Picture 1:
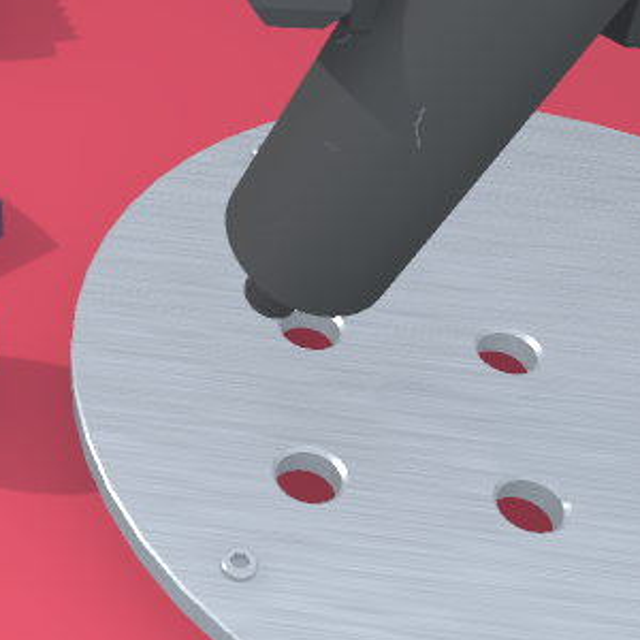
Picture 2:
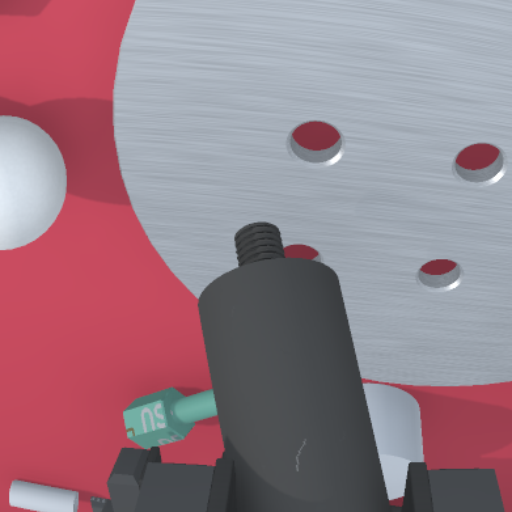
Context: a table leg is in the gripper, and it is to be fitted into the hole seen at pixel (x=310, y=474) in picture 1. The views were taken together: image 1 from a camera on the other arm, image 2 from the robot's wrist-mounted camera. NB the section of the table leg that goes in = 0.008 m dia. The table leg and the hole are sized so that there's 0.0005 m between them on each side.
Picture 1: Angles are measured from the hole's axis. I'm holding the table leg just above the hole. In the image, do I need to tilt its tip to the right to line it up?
Yes
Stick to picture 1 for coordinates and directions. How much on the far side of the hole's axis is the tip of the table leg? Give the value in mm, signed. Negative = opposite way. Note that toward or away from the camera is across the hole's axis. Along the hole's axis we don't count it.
17.6
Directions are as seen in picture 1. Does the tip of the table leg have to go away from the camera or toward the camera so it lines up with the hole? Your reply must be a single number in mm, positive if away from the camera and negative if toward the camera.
-17.6
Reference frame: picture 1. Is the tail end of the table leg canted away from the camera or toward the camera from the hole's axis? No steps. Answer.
toward
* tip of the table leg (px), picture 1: (269, 295)
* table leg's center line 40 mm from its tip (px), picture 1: (436, 65)
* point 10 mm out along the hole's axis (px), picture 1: (327, 423)
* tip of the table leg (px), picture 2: (256, 234)
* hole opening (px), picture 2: (298, 262)
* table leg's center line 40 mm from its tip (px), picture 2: (304, 467)
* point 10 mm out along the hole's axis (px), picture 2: (296, 299)
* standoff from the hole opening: 13.1 mm
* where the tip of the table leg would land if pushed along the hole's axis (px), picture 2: (263, 184)
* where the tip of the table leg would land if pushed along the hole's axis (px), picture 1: (253, 366)
